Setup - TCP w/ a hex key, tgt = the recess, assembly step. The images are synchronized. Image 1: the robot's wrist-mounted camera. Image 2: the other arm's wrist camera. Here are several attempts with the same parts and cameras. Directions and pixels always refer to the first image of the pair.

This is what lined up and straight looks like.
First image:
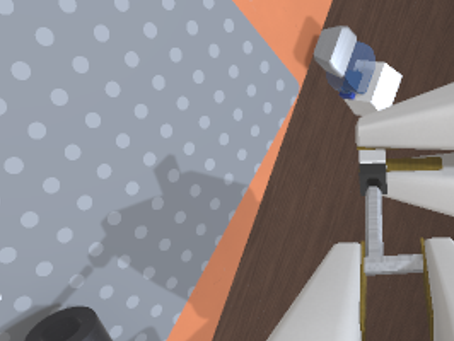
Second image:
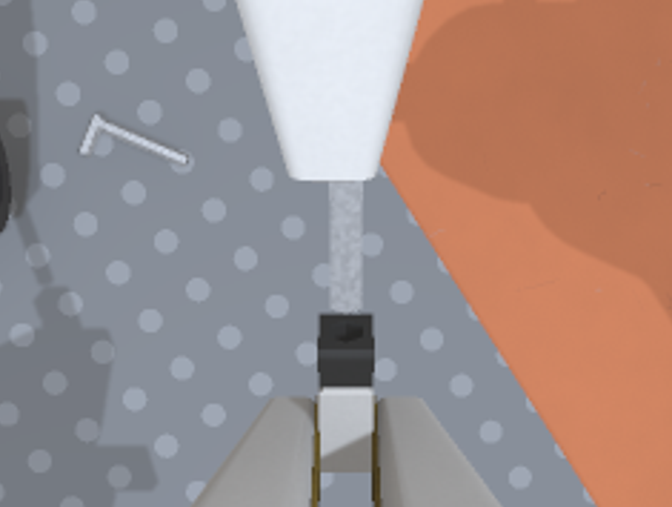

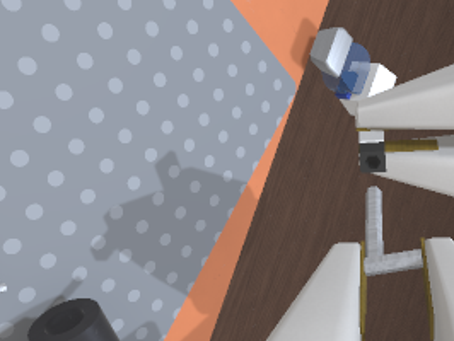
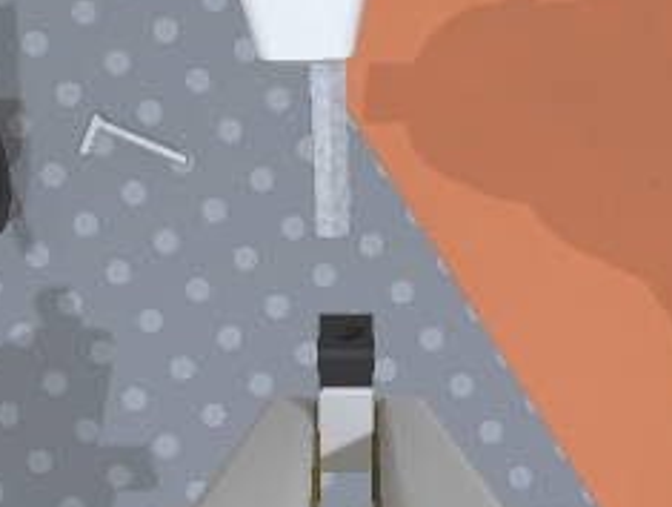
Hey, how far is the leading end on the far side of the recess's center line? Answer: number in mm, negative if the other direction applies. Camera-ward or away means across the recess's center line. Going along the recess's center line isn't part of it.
2
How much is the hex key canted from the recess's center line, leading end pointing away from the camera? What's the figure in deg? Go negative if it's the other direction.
-1.1
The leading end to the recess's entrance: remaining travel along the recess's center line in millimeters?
15 mm

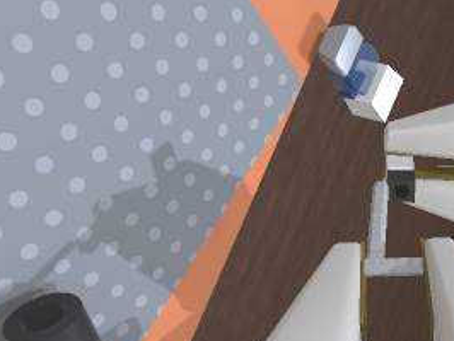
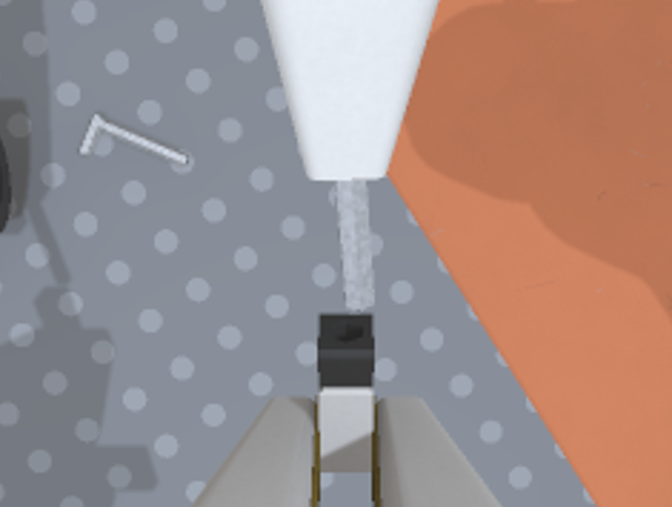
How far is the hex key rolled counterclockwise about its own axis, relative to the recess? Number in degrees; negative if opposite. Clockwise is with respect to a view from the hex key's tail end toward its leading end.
6.1
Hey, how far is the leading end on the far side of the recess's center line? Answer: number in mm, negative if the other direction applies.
-3
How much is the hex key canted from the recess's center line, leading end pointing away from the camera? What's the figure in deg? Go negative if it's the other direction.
-4.2
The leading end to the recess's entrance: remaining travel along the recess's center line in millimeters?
0 mm

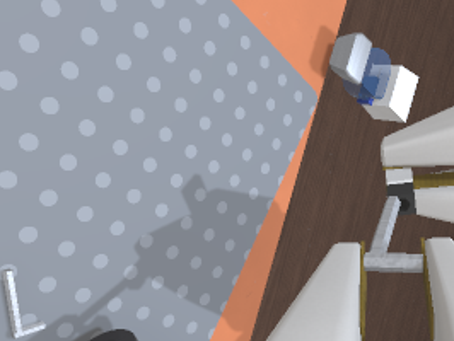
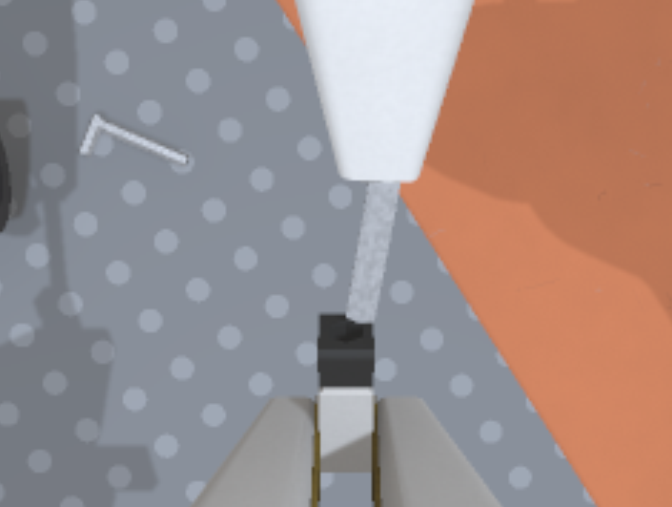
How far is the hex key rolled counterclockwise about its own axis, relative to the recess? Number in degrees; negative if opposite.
-3.4
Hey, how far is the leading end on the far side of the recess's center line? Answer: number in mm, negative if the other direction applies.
-2
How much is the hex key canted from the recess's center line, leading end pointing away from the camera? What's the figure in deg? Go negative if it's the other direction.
8.6
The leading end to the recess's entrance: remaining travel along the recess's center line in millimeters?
1 mm
